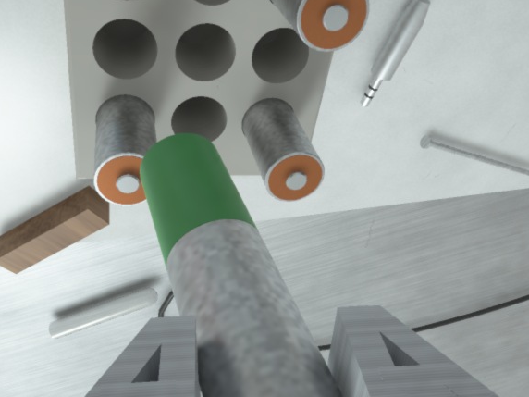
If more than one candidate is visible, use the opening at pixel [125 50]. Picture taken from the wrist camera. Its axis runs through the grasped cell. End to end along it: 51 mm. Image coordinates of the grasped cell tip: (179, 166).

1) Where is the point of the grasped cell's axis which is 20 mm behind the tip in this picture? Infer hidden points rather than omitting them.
(211, 245)

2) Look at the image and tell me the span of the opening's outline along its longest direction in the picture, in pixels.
65

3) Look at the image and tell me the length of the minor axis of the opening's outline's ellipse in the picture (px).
60

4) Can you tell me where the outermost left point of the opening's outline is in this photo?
(93, 52)

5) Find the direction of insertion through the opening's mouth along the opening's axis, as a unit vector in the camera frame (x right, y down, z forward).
[-0.19, -0.58, 0.79]

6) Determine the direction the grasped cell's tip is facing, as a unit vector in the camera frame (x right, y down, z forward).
[-0.31, -0.59, 0.75]

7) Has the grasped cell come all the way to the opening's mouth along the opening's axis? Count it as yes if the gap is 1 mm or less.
no

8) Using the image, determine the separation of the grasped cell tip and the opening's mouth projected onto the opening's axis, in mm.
41.1

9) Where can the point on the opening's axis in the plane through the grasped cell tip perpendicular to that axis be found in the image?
(130, 146)

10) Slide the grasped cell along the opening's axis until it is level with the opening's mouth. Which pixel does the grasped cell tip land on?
(162, 68)

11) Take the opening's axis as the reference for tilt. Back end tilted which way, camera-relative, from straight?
Away from the camera.

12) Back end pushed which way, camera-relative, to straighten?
Toward the camera.

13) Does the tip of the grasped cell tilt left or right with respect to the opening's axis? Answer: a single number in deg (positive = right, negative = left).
-7

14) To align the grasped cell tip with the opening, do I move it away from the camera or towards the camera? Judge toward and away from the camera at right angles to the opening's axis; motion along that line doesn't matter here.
towards
